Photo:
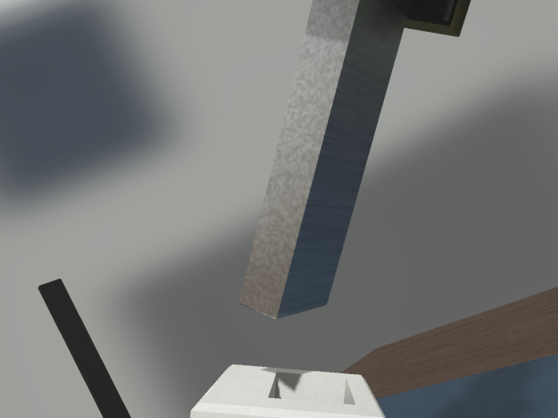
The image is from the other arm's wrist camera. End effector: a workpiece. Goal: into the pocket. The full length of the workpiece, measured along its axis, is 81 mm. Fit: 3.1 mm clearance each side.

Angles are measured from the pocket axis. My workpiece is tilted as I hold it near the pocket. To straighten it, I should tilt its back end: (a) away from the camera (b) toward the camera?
a
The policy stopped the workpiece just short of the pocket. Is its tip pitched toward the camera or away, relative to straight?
Its tip is pitched away from the camera.
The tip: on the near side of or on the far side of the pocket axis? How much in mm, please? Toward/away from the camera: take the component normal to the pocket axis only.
4 mm to the far side
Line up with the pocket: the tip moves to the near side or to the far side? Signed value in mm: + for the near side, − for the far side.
+4
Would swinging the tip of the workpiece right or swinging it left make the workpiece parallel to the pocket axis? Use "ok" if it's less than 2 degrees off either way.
right
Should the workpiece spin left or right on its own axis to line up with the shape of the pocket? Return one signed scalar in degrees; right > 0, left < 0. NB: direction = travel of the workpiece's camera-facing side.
+27
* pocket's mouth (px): (311, 386)
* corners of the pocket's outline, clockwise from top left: (276, 371), (345, 377), (355, 404), (268, 397)
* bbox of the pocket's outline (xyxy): [268, 371, 355, 404]
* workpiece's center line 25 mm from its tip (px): (318, 176)
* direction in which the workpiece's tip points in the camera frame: [-0.26, 0.94, 0.22]
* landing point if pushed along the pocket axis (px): (278, 380)
